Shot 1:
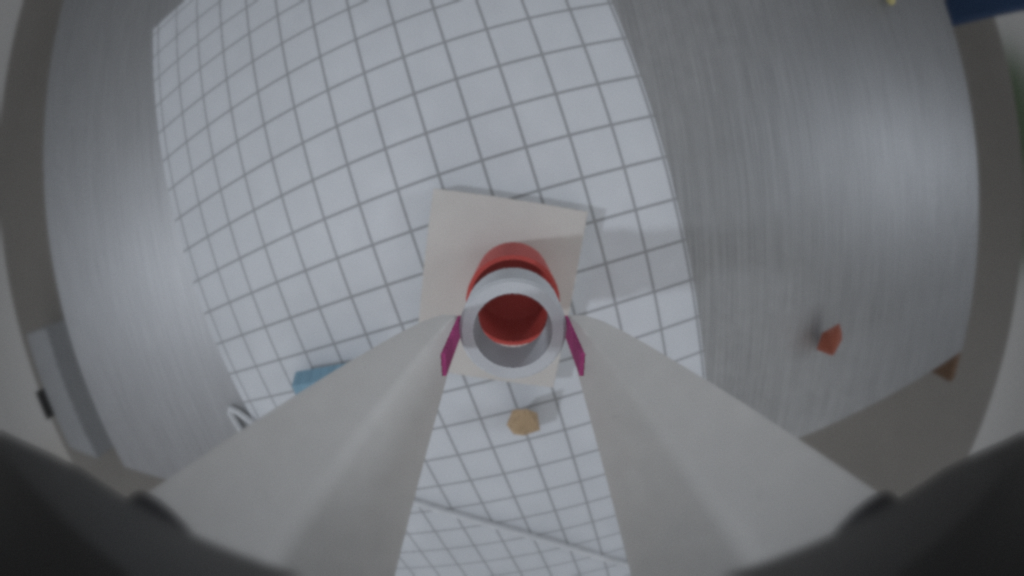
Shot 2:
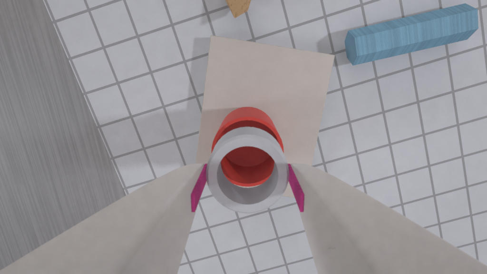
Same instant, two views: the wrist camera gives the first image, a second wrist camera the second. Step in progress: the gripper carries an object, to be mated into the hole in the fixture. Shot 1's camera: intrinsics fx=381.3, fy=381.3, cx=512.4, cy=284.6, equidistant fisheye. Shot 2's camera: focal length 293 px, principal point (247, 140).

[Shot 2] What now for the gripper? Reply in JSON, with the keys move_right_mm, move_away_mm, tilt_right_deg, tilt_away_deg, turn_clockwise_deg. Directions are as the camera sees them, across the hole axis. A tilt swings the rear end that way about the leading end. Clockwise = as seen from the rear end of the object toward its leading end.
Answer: {"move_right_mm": 0.0, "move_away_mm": 0.0, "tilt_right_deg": 0, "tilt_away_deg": 0, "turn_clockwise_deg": 0}

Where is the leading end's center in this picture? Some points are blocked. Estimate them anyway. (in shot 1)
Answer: (512, 314)

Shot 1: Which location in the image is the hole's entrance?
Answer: (512, 301)

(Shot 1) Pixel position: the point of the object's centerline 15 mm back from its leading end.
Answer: (512, 330)

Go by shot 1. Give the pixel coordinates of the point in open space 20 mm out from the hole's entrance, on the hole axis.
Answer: (512, 319)

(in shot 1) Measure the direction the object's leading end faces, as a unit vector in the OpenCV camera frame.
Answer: [0.00, -0.22, 0.97]

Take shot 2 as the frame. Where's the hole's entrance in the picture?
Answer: (247, 152)

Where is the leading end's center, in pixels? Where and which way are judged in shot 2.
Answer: (247, 162)

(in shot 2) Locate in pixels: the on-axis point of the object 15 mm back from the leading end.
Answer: (247, 175)

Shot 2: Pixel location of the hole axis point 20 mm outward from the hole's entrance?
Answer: (247, 166)

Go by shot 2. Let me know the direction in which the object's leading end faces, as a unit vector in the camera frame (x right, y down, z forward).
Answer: [0.00, -0.22, 0.97]

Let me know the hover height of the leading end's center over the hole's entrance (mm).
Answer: 15.3 mm

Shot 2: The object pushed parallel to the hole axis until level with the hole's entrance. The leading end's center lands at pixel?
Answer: (247, 152)

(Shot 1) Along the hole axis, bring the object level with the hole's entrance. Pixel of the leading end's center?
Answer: (512, 301)

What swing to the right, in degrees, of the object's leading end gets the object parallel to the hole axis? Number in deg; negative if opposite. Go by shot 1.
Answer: 0
